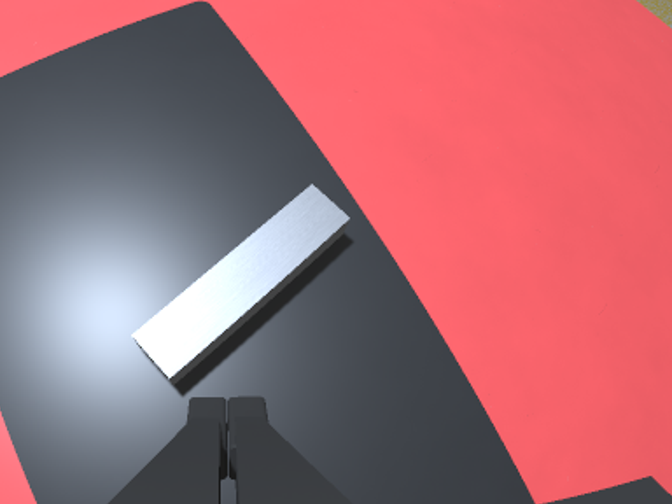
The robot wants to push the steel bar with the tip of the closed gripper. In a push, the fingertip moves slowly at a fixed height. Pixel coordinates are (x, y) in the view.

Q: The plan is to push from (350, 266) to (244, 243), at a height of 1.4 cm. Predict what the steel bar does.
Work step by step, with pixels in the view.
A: In the view, it goes mostly left.
The center of mass is at (245, 280).
The push's line passes above the center of mass.
Pushing left, above the center of mass, turns it counterclockwise.
Answer: It slides, and turns counterclockwise by about 30° (seen from above).
